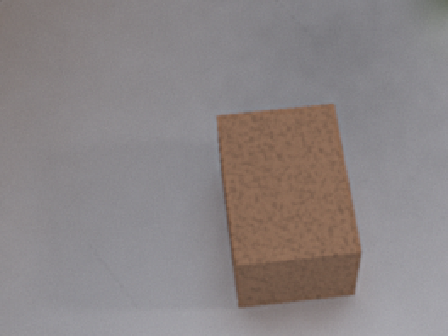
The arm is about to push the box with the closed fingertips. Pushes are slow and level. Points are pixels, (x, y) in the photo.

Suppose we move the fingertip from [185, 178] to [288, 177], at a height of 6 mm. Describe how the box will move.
It slides, and turns clockwise by about 35° (seen from above).

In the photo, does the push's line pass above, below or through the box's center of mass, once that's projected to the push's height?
Above it

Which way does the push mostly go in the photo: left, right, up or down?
right
